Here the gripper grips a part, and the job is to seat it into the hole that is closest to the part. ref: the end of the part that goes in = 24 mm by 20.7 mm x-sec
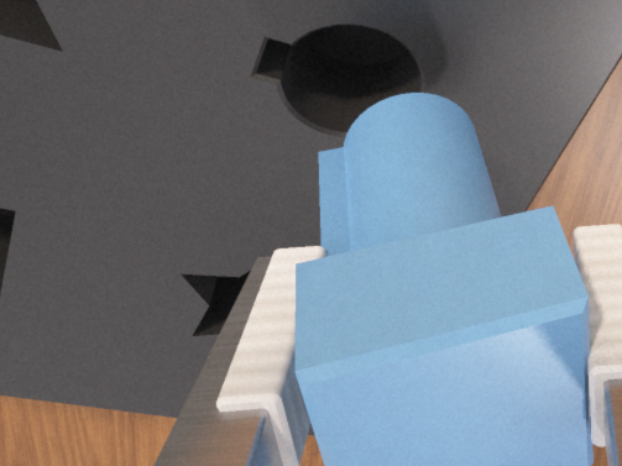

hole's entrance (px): (351, 83)
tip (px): (410, 143)
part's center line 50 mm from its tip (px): (462, 423)
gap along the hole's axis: 0.011 m
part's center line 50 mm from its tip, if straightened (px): (391, 458)
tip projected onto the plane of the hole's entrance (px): (412, 98)
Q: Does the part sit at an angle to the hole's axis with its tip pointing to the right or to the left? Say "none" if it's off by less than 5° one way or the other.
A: left
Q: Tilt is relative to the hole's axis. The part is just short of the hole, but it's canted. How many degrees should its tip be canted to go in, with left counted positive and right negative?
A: -8.0°
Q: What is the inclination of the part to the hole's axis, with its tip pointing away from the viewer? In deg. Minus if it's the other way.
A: 6.1
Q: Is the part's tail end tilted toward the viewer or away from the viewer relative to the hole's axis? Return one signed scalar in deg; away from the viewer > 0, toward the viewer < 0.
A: -6.1
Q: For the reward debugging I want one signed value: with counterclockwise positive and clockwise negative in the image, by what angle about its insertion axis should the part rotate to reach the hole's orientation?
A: -27.2°
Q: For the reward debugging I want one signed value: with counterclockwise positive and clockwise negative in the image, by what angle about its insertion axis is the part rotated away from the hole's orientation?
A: 27.2°
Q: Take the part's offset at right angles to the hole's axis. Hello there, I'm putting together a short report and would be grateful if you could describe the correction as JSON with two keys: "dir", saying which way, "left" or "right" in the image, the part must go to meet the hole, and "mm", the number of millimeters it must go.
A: {"dir": "left", "mm": 10}
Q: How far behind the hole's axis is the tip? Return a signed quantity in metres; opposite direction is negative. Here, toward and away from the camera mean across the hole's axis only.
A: 0.002
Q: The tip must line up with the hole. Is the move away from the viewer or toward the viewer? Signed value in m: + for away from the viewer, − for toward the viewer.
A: -0.002
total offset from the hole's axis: 0.010 m
